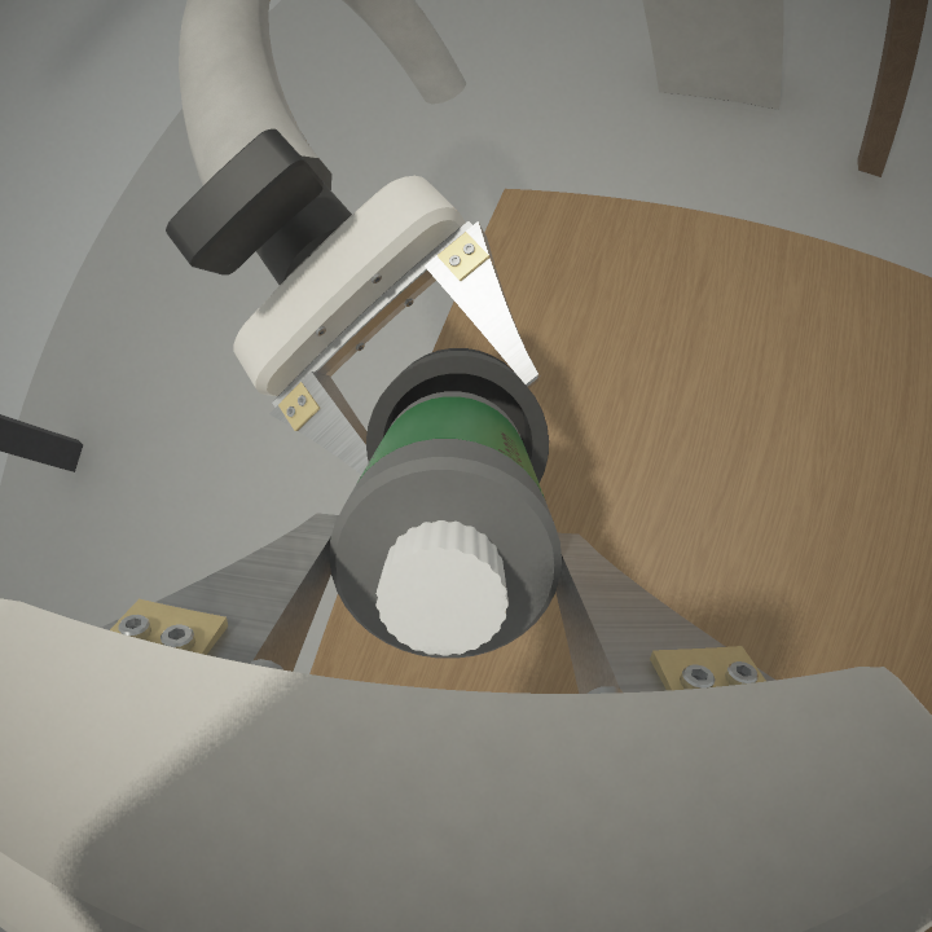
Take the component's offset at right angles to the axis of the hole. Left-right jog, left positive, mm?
-1.4 mm

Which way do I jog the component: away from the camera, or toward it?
toward
